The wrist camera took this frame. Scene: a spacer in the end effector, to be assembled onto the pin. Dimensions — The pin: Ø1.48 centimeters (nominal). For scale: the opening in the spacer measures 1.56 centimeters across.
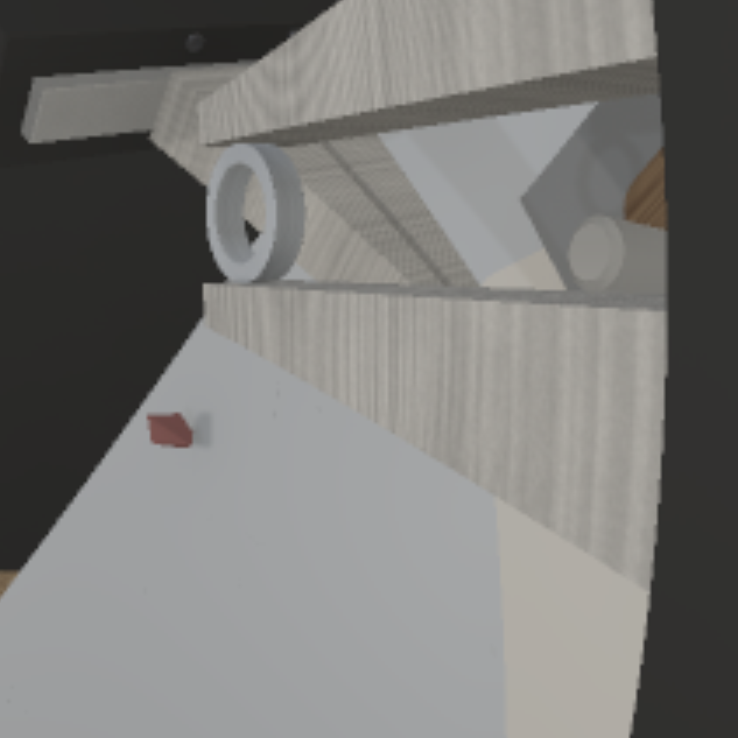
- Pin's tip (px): [588, 252]
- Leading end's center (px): [268, 213]
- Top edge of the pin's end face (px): [593, 224]
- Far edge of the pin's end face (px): [569, 248]
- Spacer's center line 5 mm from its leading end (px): [241, 213]
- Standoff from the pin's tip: 72 mm
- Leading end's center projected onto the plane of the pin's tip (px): [577, 265]
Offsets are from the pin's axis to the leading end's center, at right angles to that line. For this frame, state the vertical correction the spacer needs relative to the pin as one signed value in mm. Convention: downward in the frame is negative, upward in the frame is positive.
+3 mm
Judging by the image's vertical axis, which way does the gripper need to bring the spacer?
Up
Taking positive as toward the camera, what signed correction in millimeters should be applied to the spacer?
+2 mm
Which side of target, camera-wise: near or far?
Far.
